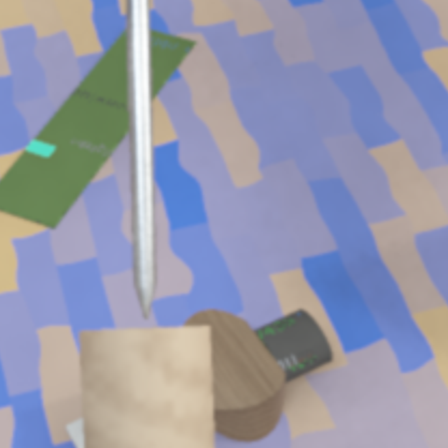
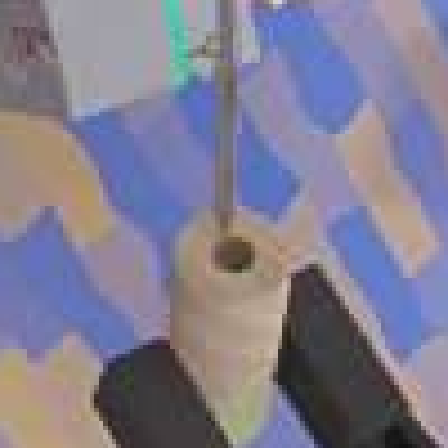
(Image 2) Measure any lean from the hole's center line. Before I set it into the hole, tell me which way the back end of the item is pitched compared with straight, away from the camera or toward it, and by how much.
Away from the camera by 5°

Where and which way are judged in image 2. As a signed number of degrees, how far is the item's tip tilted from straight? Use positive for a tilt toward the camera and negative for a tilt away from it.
+5°

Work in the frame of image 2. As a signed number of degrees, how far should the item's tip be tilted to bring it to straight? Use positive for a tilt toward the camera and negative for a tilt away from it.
-5°

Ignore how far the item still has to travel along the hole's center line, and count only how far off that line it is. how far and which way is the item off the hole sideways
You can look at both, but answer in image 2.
1 mm left

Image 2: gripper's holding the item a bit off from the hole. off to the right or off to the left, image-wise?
to the left

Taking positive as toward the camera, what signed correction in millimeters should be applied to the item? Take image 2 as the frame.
+1 mm

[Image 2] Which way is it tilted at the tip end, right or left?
right

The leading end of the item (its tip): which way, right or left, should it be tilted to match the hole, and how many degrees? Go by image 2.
Left, 3°
